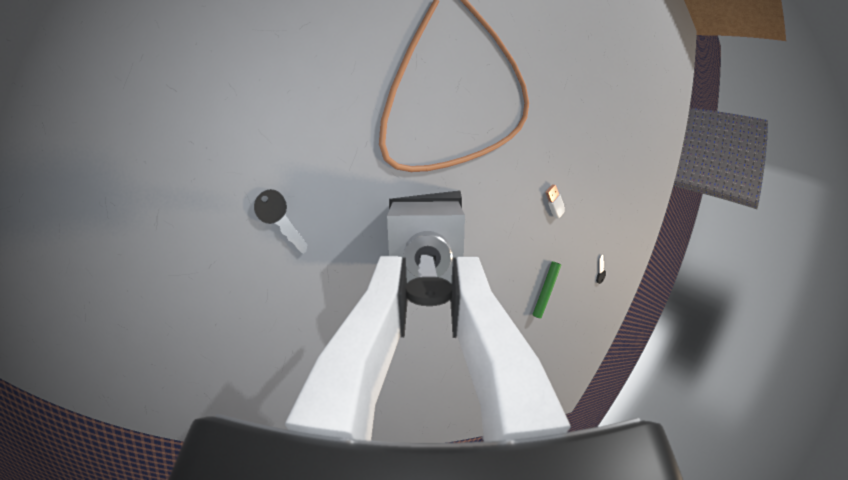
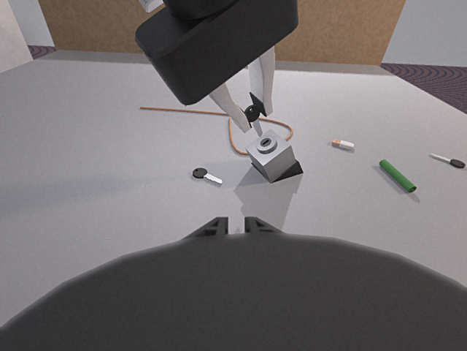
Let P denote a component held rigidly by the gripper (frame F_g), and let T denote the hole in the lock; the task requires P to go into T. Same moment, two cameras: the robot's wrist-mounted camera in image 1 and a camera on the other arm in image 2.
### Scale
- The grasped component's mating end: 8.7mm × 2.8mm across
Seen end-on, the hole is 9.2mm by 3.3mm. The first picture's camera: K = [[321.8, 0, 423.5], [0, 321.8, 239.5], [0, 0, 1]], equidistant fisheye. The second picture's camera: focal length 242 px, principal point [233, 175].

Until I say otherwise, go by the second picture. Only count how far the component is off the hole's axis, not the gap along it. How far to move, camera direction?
3.7 mm toward the camera.
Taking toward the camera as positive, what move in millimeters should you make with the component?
3.7 mm
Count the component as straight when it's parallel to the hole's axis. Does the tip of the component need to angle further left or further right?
Further right
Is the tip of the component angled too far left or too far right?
Too far left
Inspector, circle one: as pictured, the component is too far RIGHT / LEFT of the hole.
Left
